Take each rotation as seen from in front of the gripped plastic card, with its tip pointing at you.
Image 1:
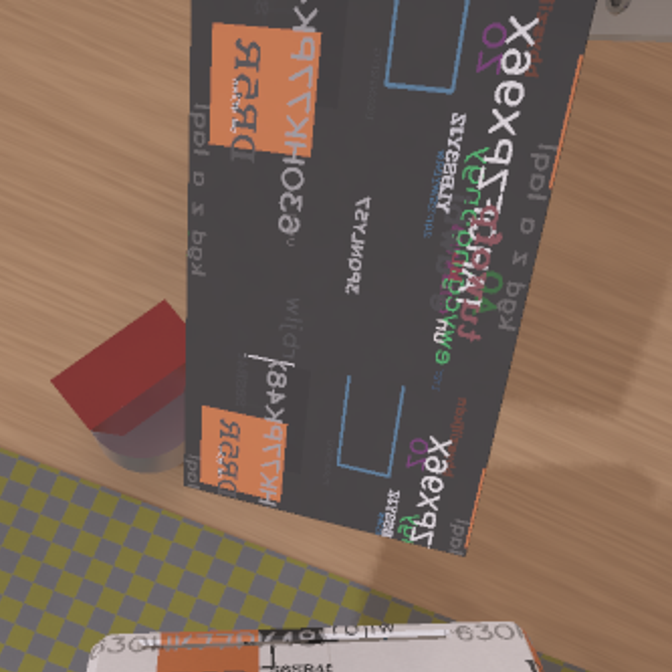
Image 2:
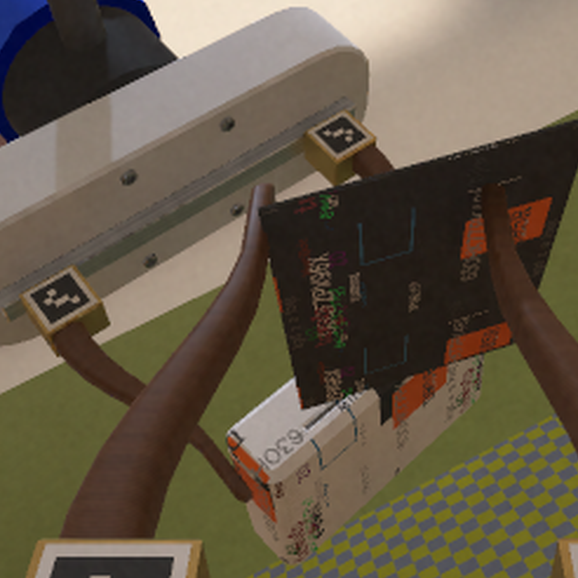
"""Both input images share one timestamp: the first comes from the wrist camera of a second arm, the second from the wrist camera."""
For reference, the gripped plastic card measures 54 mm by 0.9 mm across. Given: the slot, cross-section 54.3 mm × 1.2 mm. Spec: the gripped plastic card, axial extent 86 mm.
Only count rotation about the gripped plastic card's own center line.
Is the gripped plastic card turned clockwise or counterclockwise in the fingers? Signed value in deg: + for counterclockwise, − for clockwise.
-18.1
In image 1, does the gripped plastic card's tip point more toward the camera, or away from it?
away
